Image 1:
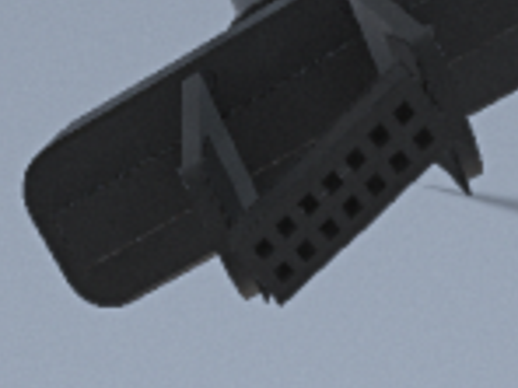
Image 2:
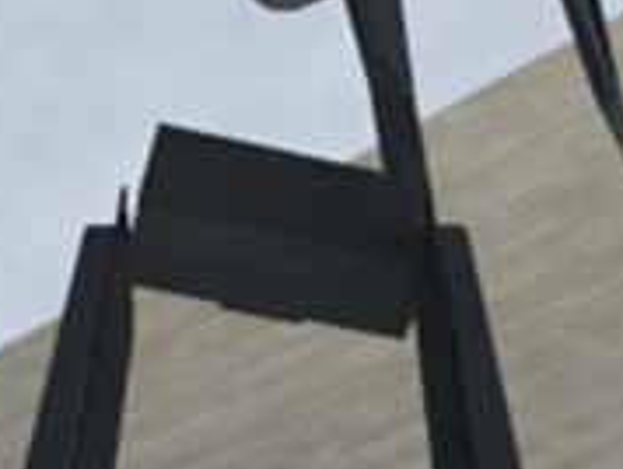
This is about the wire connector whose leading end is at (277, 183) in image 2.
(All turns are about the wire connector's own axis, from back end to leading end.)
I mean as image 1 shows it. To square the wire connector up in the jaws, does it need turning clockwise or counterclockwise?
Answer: Clockwise

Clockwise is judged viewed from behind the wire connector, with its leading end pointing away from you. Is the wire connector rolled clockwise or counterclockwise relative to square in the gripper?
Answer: Clockwise
